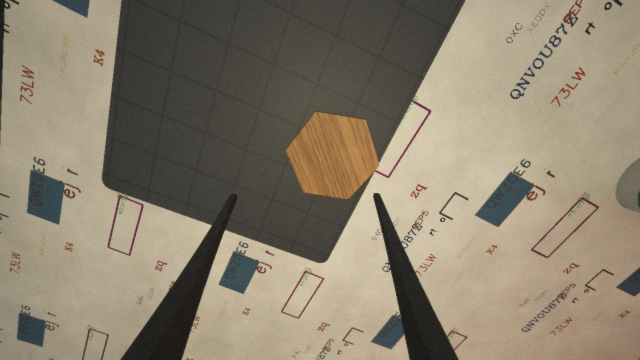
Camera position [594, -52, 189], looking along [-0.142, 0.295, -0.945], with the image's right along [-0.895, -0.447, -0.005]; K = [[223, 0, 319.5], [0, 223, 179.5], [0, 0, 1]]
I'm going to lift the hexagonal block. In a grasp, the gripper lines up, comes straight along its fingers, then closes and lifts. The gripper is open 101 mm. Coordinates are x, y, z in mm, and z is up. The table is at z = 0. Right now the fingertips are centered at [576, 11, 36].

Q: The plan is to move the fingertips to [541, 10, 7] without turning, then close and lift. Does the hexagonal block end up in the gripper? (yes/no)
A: no

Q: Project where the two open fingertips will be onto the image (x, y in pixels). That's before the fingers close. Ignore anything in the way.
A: [286, 197] and [400, 196]

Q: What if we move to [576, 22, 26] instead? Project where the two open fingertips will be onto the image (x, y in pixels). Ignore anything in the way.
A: [237, 201] and [363, 201]

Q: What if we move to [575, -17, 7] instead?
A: [262, 154] and [384, 153]

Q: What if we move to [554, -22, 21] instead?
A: [285, 165] and [415, 163]

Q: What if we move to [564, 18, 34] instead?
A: [250, 208] and [381, 207]

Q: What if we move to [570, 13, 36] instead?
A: [243, 201] and [378, 200]

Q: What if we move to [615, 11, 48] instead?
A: [175, 178] and [326, 177]

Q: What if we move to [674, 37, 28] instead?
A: [105, 165] and [240, 164]
